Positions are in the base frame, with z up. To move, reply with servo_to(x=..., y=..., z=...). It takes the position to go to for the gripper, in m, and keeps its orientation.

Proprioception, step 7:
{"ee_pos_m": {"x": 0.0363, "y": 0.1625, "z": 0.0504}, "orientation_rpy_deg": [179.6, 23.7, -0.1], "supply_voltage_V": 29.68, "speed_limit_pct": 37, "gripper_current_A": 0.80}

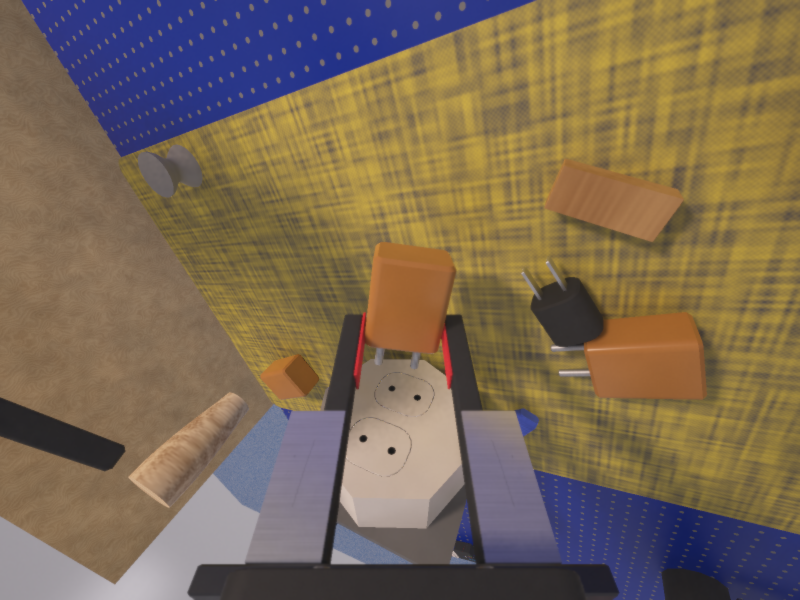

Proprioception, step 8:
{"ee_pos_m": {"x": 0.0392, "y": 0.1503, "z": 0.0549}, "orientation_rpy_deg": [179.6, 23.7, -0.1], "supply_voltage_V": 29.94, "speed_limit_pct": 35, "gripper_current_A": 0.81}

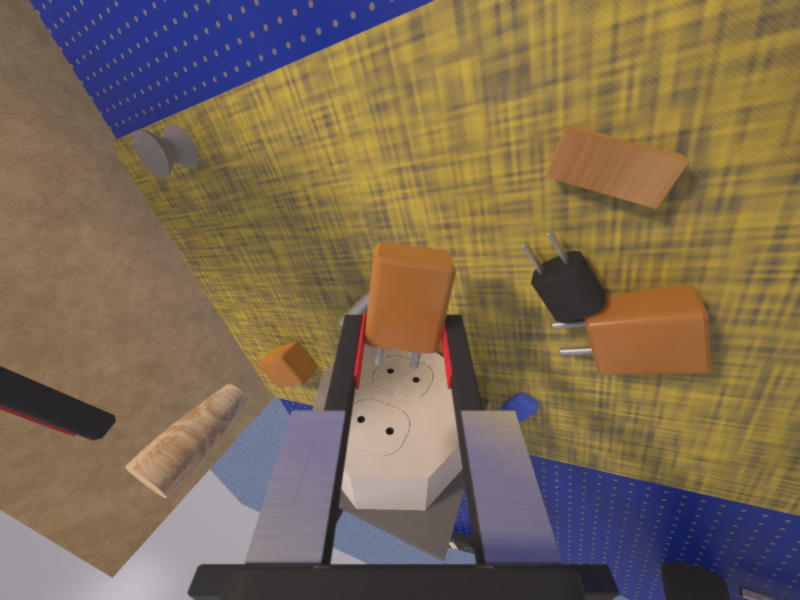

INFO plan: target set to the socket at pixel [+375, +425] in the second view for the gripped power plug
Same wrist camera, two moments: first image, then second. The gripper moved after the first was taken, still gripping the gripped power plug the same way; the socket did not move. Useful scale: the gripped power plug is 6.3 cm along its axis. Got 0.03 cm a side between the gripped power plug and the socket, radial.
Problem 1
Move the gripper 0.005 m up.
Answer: servo_to(x=0.0392, y=0.1503, z=0.0599)
